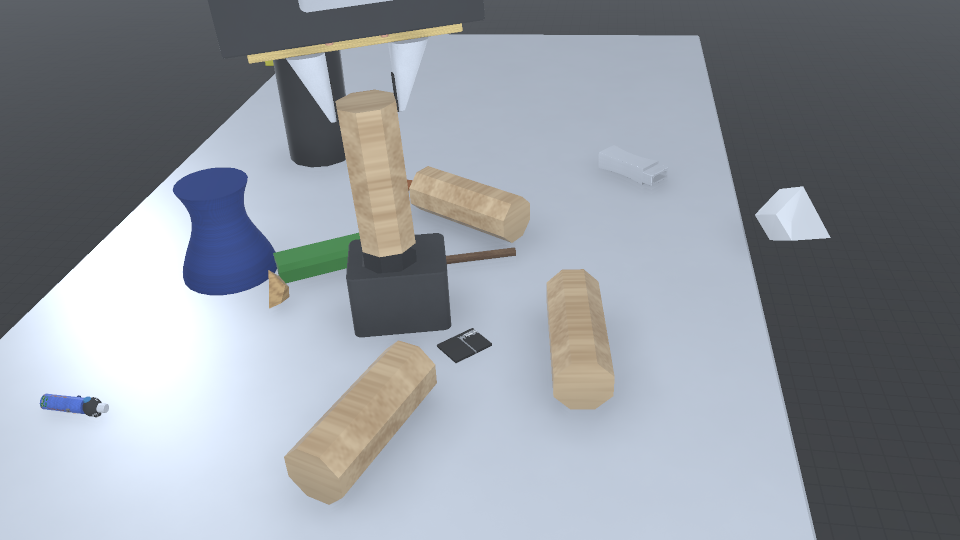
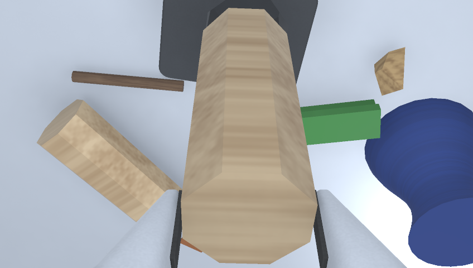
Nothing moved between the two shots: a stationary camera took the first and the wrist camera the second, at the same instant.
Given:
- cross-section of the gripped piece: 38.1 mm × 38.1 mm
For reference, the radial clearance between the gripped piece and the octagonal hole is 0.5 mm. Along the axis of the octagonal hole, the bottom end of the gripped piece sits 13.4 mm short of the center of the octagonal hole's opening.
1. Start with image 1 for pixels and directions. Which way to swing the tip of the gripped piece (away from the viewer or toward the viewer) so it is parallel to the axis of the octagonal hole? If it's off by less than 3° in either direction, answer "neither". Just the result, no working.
neither
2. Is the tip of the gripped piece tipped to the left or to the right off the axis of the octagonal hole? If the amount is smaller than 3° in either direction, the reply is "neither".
neither
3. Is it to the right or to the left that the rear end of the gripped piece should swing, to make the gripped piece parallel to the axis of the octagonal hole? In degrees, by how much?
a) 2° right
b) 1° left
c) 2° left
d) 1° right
a
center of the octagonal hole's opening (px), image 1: (389, 258)
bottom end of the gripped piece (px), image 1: (388, 242)
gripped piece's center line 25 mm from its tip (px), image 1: (383, 211)
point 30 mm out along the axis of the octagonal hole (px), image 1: (385, 222)
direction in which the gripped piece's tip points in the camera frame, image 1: [0.08, 0.84, 0.54]
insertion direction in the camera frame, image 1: [0.04, 0.84, 0.55]
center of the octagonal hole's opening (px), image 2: (245, 34)
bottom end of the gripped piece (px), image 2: (244, 47)
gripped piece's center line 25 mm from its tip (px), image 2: (244, 75)
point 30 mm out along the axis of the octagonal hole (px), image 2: (244, 64)
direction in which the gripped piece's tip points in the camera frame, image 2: [0.00, -0.61, 0.79]
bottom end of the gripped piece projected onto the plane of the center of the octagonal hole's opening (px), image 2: (244, 34)
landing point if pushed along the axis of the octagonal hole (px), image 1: (389, 257)
